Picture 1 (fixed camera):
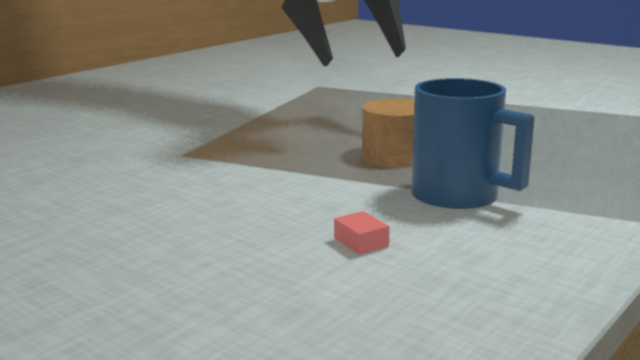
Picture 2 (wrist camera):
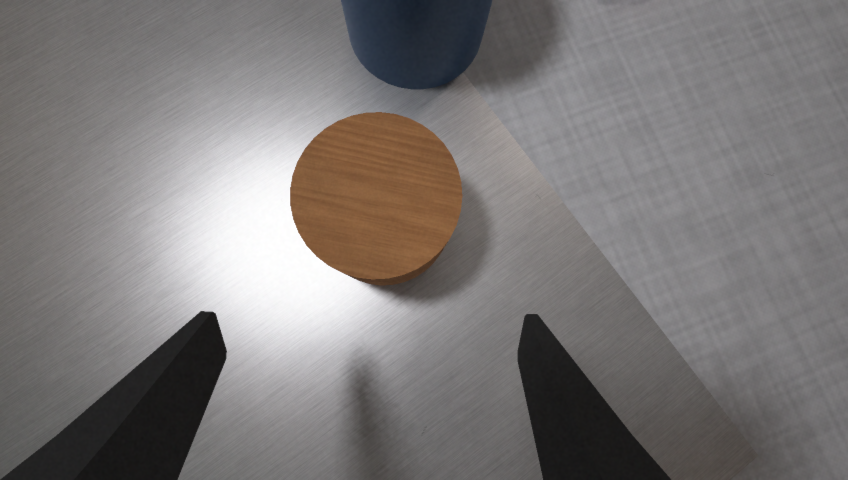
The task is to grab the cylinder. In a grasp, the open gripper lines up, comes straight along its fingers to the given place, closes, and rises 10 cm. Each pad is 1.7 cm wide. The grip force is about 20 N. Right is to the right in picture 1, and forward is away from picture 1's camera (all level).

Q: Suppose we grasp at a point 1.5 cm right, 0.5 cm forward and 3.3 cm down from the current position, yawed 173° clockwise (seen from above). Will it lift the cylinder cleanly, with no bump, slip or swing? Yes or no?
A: No
